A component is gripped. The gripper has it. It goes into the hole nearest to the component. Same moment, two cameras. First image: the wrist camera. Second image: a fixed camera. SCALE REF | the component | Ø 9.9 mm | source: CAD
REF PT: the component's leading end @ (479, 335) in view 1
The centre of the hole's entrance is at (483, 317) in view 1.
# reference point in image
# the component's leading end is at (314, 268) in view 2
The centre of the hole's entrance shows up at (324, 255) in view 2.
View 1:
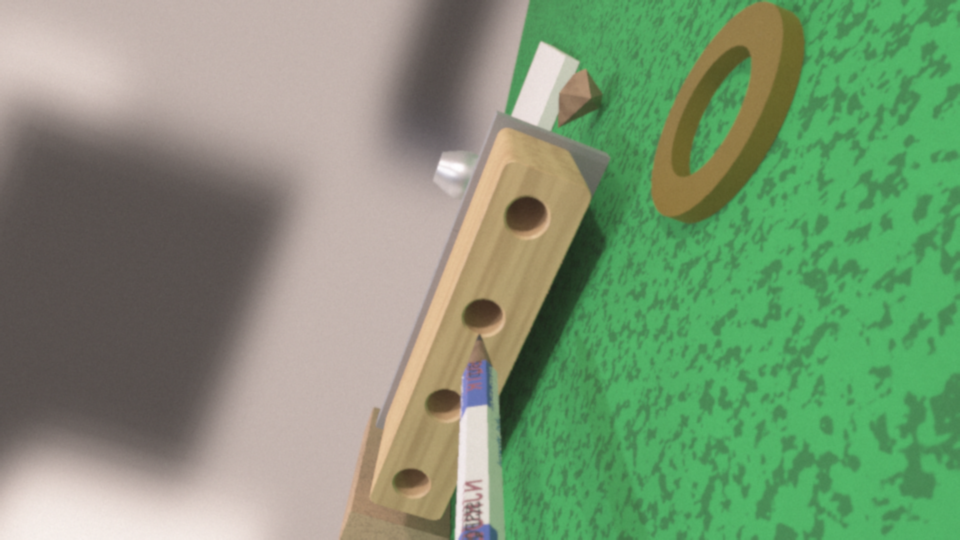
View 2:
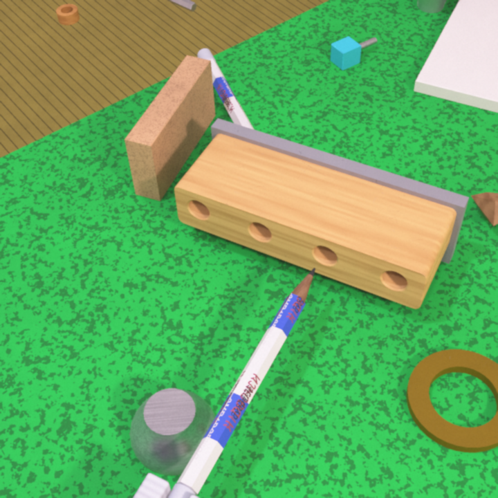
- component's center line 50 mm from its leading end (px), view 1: (479, 438)
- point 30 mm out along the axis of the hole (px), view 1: (484, 367)
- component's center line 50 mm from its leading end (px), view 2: (270, 344)
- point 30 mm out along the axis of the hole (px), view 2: (300, 298)
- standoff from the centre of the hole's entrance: 10.4 mm
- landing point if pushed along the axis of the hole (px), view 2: (323, 254)
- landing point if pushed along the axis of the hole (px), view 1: (479, 319)
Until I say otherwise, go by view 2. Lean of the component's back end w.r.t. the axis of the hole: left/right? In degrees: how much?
0°
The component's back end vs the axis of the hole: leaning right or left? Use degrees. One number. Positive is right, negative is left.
0
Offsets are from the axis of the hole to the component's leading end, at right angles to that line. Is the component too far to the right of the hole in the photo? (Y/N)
N
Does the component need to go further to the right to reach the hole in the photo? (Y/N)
Y
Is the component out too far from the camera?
No
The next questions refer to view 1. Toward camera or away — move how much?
0.6 mm toward the camera.
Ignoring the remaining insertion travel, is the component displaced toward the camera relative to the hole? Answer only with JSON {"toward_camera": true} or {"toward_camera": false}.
{"toward_camera": false}
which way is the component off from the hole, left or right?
left
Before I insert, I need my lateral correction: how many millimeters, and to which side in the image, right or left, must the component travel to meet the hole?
1.3 mm, right
